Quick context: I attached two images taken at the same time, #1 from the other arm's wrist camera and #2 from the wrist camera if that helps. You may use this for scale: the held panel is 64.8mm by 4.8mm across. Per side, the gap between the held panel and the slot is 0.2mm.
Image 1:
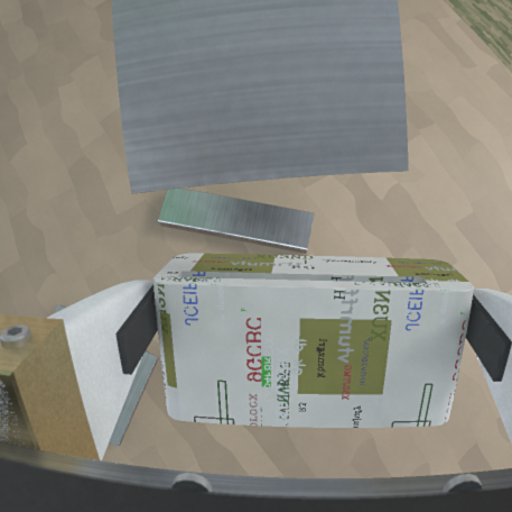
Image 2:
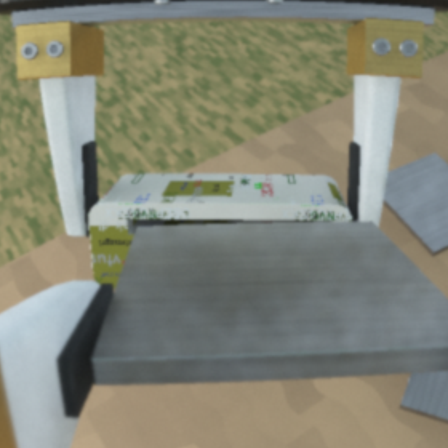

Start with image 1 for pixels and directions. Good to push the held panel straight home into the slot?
Not yet. Tilt the held panel's tail end 5.6° to the right and 2.1° further from the camera, pivoting on its leading end. Move the held panel 9.0 mm to the right and 6.8 mm further from the camera. Then guide it straight in.
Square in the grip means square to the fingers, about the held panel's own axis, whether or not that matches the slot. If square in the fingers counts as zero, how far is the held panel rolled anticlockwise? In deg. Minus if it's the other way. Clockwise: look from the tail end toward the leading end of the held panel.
0.6
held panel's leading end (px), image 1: [267, 178]
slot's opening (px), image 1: [302, 277]
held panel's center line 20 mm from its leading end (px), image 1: [259, 92]
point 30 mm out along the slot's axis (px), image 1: [305, 159]
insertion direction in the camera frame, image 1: [-0.02, 0.95, 0.31]
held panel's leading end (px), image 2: [256, 231]
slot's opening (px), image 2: [229, 227]
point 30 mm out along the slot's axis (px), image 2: [223, 260]
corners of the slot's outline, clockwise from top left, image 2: [127, 219], [332, 221], [331, 236], [128, 234]
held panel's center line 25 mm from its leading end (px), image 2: [265, 259]
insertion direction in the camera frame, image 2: [0.04, -0.38, 0.92]
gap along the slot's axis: 25.8 mm
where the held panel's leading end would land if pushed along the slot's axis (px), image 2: [257, 206]
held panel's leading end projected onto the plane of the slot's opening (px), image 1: [266, 284]
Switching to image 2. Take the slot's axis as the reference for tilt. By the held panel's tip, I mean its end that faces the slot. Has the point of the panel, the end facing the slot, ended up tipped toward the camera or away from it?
Away from it
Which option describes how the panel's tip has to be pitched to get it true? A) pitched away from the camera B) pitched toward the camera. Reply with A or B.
B
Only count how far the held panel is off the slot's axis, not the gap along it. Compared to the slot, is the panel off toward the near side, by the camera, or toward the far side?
Toward the near side, 7.9 mm.
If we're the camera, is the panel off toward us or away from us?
toward us
